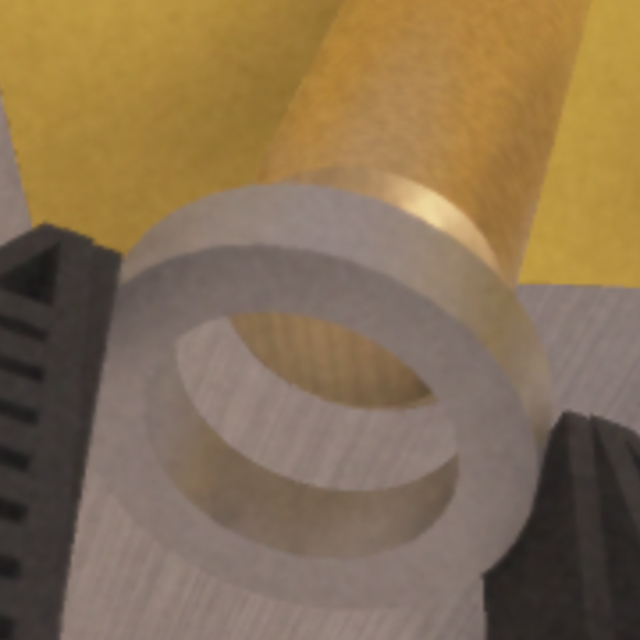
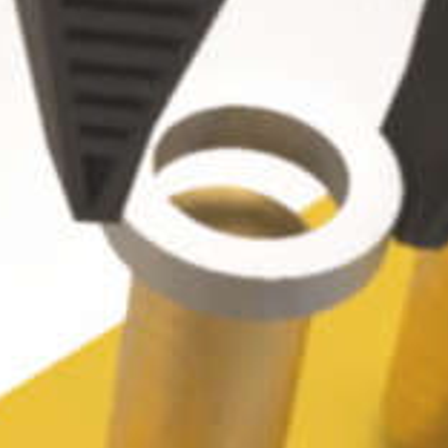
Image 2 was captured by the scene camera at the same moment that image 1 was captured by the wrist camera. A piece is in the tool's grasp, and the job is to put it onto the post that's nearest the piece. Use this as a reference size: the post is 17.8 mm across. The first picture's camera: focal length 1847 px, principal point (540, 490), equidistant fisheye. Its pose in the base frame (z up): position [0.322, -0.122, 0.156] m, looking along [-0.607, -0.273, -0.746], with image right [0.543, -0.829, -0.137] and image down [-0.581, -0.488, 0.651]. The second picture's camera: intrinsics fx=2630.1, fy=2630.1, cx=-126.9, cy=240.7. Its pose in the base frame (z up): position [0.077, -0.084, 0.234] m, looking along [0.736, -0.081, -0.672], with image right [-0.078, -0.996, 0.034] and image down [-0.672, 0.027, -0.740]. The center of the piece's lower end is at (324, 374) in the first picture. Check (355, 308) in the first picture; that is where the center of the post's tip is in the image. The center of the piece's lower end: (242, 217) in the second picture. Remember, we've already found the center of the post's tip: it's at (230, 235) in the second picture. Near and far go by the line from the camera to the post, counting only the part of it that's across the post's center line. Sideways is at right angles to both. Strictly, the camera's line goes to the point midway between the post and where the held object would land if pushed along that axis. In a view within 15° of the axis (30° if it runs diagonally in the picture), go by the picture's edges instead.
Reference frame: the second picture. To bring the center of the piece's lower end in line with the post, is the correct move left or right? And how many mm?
0.8 mm left

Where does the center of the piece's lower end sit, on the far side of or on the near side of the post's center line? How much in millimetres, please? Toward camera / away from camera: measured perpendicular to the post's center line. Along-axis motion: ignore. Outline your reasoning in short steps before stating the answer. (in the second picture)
The second picture: leading end at (242, 217), post at (230, 235)
The first picture: leading end at (324, 374), post at (355, 308)
Let g be the gap along the axis, d the offset away from the second picture's camera, and s the offset to the right in the second picture
s ≈ 0.8 mm
In the second picture it looks 1.7 mm out along the axis: 0.75 g + 0.66 d = 1.7
In the first picture it looks 4.2 mm out along the axis: 0.61 g - 0.68 d + 0.39 s = 4.2
Solving: g = 4.1 mm, d = -2.1 mm
=> 2.1 mm to the near side
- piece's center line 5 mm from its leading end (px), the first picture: (303, 430)
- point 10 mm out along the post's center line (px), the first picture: (316, 413)
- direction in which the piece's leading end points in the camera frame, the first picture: [0.16, -0.68, 0.72]
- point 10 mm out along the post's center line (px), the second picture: (244, 154)
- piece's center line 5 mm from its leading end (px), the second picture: (249, 178)
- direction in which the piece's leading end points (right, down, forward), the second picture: [-0.04, 0.71, 0.70]
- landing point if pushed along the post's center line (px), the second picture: (236, 250)
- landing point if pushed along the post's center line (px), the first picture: (340, 333)
